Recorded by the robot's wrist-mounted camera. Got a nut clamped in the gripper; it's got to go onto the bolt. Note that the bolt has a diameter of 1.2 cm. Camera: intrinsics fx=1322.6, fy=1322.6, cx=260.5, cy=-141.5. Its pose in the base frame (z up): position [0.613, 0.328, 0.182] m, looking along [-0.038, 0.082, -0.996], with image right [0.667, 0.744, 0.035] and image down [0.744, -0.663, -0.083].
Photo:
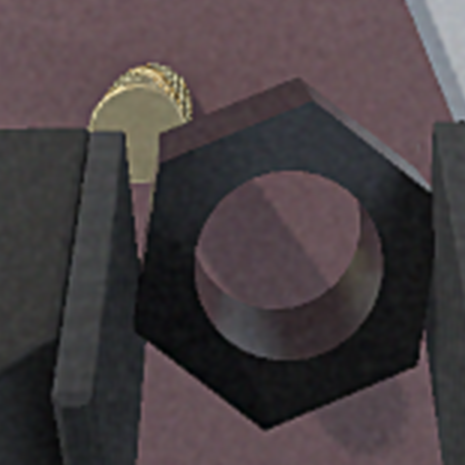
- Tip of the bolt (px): (137, 133)
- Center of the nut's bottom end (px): (276, 224)
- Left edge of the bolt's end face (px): (88, 134)
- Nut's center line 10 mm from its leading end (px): (288, 264)
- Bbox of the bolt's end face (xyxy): [88, 84, 186, 183]
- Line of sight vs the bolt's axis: 8 degrees
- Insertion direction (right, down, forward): [-0.04, 0.08, 1.00]
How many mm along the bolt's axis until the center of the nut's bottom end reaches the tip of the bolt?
Unclear from nearly end-on: about 49 to 66 mm. A side view would settle it.
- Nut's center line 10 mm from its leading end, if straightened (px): (283, 252)
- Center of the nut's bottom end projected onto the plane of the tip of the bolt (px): (252, 128)
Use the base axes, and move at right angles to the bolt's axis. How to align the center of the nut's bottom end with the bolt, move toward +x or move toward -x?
-x
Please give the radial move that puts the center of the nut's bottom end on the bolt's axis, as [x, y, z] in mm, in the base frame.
[-8.7, -10.5, 0.0]
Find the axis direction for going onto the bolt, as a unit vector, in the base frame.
[0.00, 0.00, -1.00]
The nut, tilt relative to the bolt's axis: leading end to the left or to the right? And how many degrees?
Left, 2 degrees
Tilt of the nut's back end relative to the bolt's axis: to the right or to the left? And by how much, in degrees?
Right, 2 degrees
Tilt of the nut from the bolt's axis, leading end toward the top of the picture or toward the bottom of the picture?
Up
